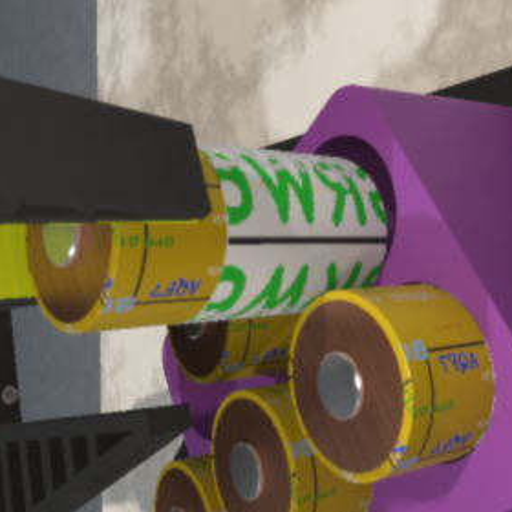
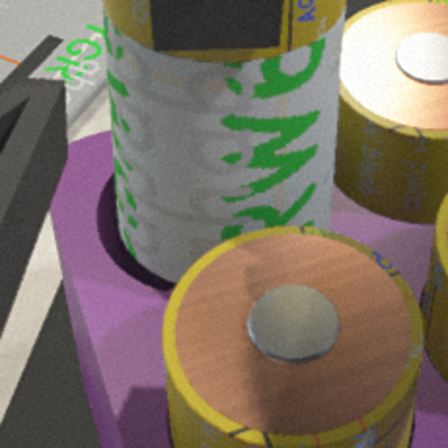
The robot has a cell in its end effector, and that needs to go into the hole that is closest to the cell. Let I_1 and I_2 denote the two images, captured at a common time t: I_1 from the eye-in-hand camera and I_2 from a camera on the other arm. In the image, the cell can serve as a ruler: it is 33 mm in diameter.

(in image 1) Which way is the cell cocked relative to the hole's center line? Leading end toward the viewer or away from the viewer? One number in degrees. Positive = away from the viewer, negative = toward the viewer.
7
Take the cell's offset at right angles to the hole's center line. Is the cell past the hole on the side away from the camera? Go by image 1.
Yes
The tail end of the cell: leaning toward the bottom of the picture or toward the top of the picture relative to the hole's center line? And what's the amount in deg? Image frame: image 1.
1 degree up
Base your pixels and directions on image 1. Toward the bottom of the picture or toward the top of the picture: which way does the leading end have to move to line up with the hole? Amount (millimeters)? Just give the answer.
4.2 mm up
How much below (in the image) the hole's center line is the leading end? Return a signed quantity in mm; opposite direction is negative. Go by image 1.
4.2
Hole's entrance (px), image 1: (340, 213)
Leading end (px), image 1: (328, 233)
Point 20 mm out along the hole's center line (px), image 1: (264, 213)
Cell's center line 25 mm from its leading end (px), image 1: (239, 232)
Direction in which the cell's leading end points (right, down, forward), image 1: [0.74, 0.02, 0.67]
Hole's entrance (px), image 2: (204, 208)
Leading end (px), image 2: (225, 214)
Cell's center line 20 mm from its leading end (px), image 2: (225, 113)
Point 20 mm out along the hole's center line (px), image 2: (199, 120)
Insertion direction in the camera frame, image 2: [-0.03, 0.73, 0.68]
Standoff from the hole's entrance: 2.0 mm
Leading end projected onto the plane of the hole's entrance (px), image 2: (225, 222)
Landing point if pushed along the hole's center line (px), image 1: (335, 233)
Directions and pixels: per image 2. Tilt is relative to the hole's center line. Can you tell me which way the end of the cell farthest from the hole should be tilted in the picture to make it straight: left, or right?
Left
